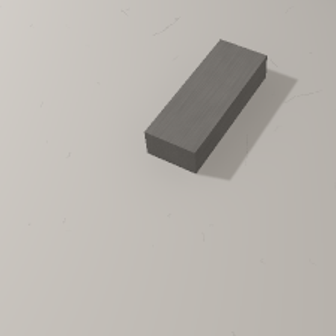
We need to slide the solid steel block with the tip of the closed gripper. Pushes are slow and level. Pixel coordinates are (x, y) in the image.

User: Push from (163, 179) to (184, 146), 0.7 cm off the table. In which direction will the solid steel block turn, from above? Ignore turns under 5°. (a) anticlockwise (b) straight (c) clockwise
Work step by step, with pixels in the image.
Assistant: In the image, it goes mostly up.
The center of mass is at (208, 102).
The push's line passes through the center of mass.
Pushing up, through the center of mass, slides it with almost no turn.
Answer: b
